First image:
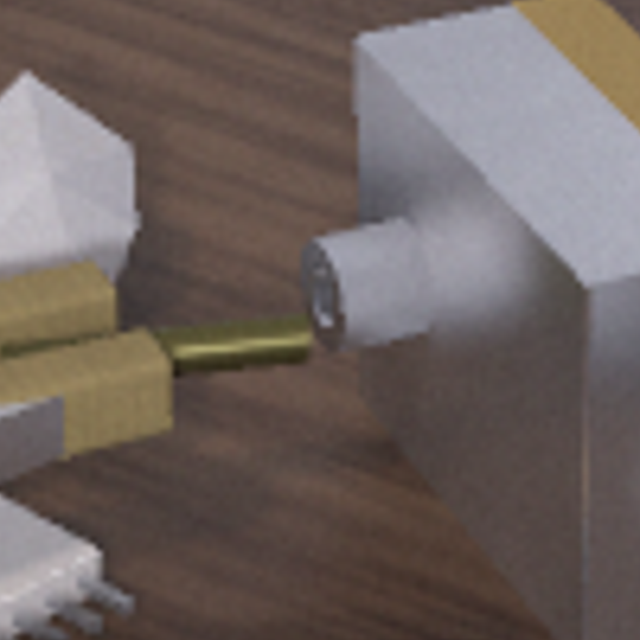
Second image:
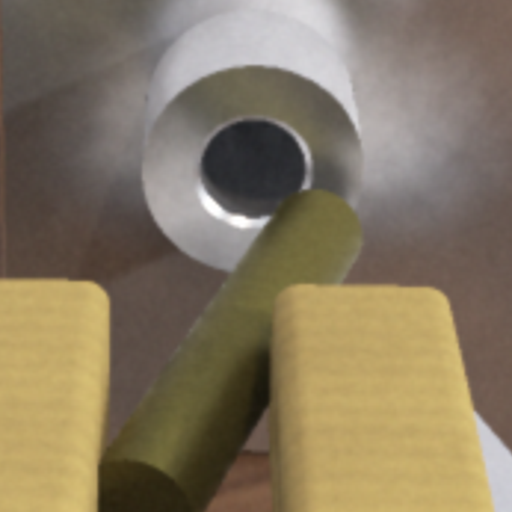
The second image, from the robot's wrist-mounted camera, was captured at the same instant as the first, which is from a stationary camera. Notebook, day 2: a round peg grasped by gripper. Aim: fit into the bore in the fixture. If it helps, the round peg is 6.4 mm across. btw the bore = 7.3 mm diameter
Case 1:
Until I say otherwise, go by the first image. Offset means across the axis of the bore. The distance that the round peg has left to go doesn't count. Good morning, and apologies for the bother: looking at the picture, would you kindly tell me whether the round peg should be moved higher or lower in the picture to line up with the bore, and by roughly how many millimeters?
Higher, by 5 mm
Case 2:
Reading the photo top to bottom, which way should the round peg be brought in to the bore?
Toward the top
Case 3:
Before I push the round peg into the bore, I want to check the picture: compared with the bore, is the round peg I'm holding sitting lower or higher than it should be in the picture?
lower
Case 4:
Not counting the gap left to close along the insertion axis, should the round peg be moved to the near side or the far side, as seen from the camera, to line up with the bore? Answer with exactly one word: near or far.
far
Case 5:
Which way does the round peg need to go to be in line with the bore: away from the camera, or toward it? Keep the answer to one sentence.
It needs to go away from the camera.
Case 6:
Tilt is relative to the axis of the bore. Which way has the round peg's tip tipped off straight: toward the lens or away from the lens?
Toward the lens, by 15°.
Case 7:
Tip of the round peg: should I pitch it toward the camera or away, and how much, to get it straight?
Away, 15°
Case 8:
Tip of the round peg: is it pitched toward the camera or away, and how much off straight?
Toward, 15°
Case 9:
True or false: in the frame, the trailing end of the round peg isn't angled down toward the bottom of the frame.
True
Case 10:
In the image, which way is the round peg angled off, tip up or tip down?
Tip down
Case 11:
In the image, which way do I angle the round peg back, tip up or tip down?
Tip up
